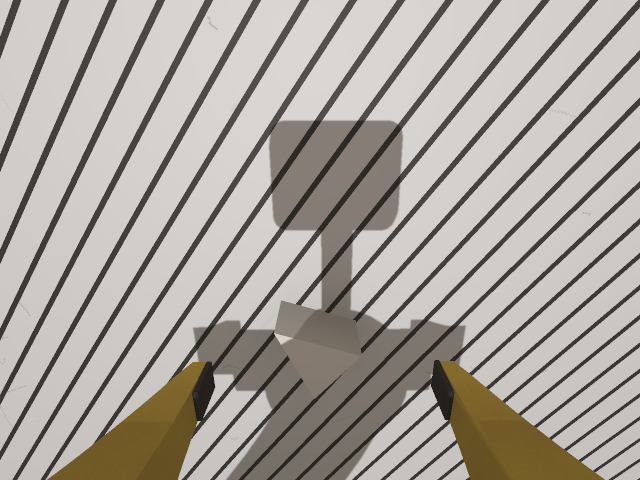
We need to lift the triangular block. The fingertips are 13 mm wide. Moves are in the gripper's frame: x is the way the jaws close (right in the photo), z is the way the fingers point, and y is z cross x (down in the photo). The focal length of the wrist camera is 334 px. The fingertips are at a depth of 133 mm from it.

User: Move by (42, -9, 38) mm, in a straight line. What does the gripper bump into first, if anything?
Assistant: The triangular block

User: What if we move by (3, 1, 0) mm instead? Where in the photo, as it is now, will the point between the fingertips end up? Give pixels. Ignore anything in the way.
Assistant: (330, 374)

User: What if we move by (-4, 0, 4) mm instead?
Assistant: (313, 367)

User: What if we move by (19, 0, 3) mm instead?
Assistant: (368, 367)
